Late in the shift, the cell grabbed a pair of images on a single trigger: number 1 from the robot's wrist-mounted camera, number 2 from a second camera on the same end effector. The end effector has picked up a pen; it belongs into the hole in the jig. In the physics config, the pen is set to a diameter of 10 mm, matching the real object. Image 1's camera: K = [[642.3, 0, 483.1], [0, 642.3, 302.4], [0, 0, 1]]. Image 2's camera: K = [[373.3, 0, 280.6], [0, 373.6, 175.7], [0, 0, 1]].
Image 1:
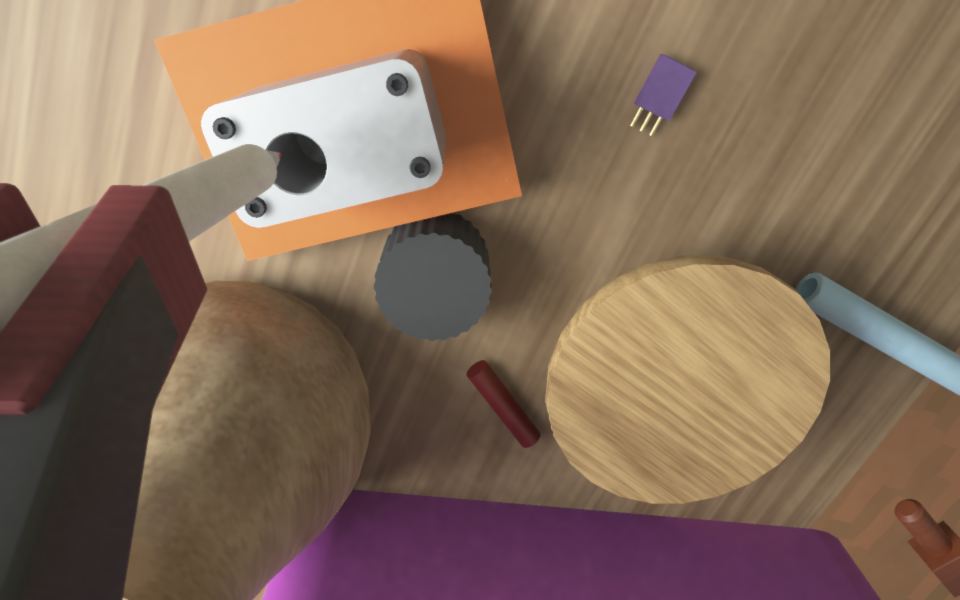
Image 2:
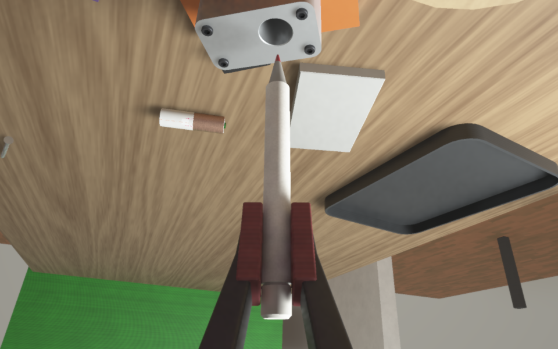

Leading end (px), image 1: (278, 154)
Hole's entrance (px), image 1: (296, 164)
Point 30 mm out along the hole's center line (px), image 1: (261, 197)
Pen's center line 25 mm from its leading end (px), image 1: (239, 175)
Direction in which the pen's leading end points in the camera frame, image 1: [0.00, -0.37, 0.93]
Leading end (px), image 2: (277, 55)
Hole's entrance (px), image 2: (275, 32)
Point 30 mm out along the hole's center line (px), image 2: (272, 85)
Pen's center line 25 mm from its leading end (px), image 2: (277, 102)
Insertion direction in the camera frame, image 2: [0.03, -0.89, 0.46]
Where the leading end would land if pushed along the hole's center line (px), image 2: (278, 40)
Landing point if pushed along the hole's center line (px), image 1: (288, 146)
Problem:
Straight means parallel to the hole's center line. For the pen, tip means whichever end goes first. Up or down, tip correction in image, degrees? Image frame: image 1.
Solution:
Up 3°
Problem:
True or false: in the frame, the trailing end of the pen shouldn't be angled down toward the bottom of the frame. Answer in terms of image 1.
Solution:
False
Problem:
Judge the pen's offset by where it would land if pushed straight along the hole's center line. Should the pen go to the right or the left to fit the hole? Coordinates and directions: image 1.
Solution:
It should go to the right.
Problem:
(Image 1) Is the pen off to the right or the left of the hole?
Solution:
It's off to the left.
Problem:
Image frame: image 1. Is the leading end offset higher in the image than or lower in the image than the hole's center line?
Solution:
Higher
